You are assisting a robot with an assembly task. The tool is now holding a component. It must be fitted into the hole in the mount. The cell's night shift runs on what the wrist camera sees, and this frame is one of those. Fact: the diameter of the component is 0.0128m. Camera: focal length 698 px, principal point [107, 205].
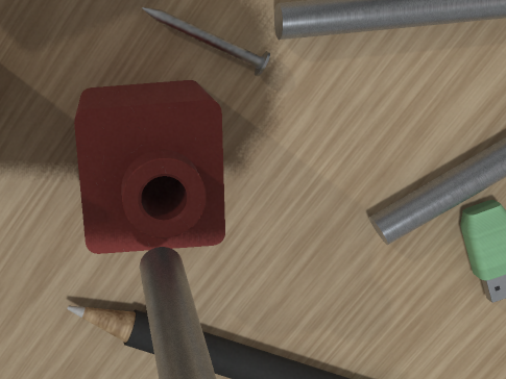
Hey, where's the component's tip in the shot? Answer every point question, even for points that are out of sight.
[161, 265]

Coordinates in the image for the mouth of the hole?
[164, 199]

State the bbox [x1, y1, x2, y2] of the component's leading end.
[139, 246, 182, 284]

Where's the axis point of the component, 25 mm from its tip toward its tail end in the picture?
[172, 313]

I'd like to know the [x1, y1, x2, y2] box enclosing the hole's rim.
[141, 177, 187, 220]

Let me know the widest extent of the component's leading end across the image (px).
43 px

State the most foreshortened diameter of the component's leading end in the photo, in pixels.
37 px

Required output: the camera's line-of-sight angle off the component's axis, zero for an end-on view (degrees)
31°

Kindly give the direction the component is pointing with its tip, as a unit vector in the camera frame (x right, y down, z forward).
[-0.05, -0.43, 0.90]

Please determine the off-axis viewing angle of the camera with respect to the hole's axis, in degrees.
17°

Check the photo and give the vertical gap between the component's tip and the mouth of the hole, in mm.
10 mm

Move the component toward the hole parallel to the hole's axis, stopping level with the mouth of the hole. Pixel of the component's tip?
[158, 253]

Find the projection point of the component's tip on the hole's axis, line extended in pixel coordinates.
[167, 209]

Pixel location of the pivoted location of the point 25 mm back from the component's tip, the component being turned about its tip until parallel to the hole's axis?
[168, 301]

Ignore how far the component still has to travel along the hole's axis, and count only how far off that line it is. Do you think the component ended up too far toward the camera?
No

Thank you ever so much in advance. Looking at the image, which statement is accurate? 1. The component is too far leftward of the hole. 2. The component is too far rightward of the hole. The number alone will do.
1

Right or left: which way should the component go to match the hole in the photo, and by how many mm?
Right, 5 mm

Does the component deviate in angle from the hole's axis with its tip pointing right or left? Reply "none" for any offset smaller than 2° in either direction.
none

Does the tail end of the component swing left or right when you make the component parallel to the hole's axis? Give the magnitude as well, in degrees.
Left, 1°

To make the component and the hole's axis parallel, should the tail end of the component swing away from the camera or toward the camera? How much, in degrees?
Toward, 9°

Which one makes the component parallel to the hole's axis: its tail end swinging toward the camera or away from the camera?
Toward
